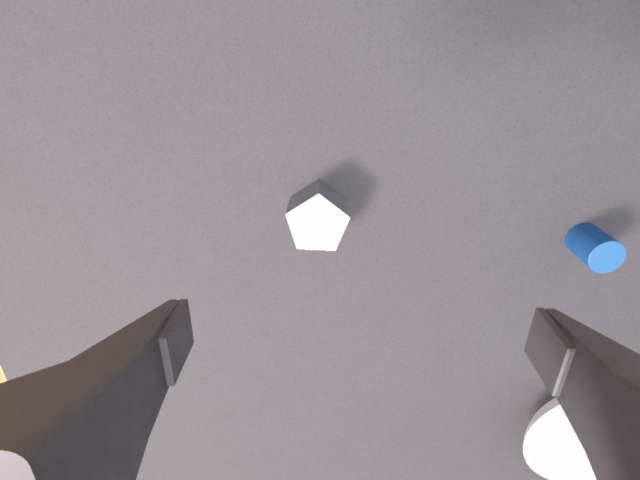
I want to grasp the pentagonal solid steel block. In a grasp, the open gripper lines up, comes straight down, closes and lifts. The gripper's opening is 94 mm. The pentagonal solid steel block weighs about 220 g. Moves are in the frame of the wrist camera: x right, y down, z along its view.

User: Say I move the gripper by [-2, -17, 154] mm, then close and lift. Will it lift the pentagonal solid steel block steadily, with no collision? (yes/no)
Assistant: no

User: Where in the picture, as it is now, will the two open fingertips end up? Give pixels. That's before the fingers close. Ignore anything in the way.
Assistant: [260, 248] and [406, 251]

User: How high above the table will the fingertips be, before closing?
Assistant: 16 mm

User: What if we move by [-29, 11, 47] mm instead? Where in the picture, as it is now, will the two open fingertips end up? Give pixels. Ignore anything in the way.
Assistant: [153, 325] and [393, 331]

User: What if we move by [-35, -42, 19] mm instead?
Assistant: [101, 181] and [390, 187]

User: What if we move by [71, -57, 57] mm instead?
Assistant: [403, 157] and [631, 161]

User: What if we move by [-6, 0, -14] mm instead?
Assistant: [150, 331] and [534, 341]
